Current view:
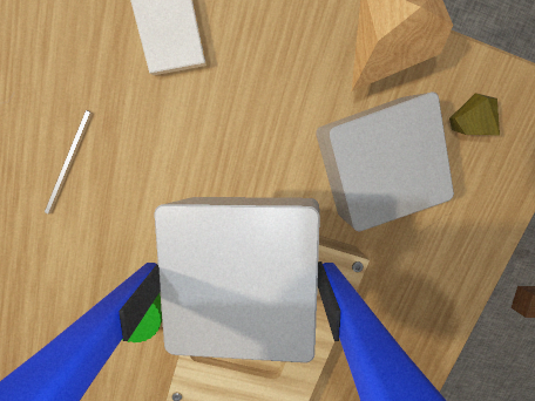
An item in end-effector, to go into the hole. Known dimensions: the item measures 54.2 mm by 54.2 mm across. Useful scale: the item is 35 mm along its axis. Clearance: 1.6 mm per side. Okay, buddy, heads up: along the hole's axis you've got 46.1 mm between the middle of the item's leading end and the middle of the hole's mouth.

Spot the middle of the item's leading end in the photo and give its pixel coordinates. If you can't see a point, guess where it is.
(252, 262)

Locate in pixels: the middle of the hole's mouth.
(248, 330)

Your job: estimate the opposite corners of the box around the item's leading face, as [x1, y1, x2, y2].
[188, 198, 318, 323]

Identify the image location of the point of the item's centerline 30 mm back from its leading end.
(238, 282)

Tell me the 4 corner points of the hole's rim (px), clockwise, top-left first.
(213, 273), (310, 300), (278, 380), (187, 359)

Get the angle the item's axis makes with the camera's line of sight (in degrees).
17°

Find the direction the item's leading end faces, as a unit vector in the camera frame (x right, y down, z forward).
[0.12, -0.26, 0.96]

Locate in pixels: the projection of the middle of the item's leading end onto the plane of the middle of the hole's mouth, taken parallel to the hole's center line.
(249, 233)

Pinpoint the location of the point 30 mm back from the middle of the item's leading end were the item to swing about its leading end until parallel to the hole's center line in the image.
(256, 290)

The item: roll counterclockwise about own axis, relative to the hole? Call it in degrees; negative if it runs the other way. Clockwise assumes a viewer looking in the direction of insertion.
+18

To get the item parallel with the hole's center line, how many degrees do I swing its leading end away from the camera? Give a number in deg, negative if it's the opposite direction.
-6

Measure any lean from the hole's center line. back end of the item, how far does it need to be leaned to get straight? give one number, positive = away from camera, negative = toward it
+6°

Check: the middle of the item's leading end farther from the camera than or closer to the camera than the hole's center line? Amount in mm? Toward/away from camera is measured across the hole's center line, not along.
Closer, 58.4 mm

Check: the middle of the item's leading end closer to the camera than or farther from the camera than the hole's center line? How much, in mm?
Closer, 58.4 mm

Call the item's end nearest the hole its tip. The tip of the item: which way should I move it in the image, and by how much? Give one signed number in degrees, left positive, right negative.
11°

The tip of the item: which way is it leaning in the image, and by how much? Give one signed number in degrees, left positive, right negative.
-11°

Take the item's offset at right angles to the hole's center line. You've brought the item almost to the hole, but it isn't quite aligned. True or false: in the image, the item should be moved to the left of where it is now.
True

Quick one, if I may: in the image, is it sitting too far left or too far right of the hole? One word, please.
right

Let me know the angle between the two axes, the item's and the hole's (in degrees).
13°
